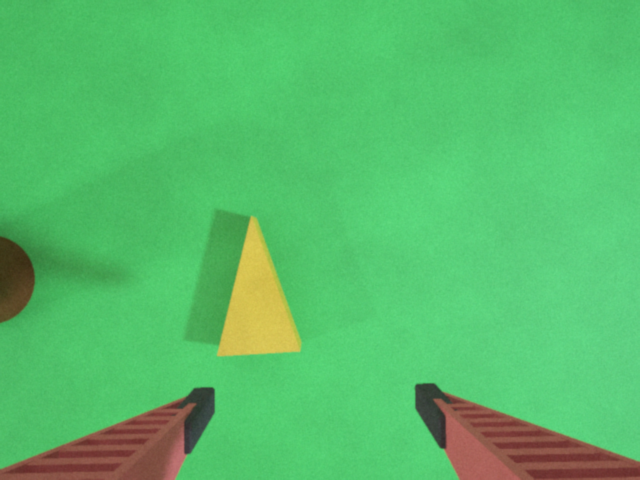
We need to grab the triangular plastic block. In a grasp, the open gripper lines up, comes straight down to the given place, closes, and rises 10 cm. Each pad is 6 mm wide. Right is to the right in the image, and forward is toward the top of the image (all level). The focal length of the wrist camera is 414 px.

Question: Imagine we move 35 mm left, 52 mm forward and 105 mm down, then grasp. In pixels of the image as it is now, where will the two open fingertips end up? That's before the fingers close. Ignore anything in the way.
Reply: (197, 240) and (308, 238)

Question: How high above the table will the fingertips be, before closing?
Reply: 14 mm

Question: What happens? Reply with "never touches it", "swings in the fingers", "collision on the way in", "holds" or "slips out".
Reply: holds

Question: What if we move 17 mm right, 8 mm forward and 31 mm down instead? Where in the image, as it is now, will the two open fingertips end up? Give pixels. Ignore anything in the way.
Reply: (278, 350) and (438, 347)

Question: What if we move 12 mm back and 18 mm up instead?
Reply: (199, 469) and (430, 464)
